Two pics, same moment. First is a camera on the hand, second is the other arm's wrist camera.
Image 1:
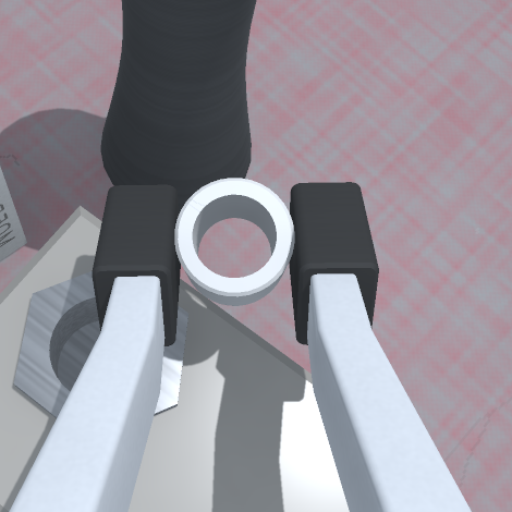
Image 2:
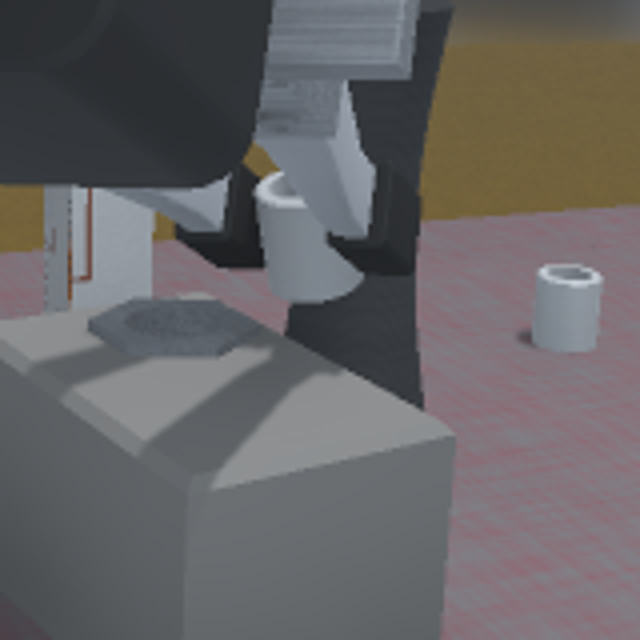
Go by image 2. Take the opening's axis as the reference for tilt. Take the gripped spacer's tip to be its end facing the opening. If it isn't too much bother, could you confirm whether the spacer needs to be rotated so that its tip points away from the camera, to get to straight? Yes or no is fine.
No

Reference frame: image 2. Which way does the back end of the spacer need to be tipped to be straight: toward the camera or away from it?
The back end needs to be tipped away from the camera.

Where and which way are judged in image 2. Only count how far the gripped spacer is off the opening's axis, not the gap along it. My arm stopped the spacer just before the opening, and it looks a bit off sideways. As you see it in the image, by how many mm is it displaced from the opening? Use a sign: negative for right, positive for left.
-24.3 mm

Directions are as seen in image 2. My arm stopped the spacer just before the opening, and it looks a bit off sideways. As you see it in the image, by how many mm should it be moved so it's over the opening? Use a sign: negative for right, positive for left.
+24.3 mm

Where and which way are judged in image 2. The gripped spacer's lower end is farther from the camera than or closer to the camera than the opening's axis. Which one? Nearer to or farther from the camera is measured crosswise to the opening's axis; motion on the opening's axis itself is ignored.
Farther

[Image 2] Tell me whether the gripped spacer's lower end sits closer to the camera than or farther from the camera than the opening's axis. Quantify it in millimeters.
5.5 mm farther

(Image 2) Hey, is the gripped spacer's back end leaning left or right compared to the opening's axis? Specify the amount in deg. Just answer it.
10 degrees left

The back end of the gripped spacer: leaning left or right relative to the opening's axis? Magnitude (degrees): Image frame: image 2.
10 degrees left
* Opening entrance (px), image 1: x=103, y=347
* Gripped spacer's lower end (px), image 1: x=234, y=253
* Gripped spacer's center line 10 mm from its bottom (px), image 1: x=234, y=244
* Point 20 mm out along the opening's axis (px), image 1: x=97, y=311
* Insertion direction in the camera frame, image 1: [-0.08, 0.39, 0.92]
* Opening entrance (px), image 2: x=174, y=321
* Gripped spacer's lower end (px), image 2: x=316, y=279
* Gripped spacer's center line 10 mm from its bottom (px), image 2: x=309, y=228
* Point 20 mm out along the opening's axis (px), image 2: x=178, y=209
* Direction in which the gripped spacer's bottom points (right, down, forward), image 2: [0.10, 0.89, 0.44]
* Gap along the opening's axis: 6.9 mm
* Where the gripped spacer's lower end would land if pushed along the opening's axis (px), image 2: x=314, y=316
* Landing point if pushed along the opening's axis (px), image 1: x=230, y=268

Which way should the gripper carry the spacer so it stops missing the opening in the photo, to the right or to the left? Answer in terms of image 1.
It should carry it to the left.

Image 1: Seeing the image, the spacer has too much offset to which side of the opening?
The right
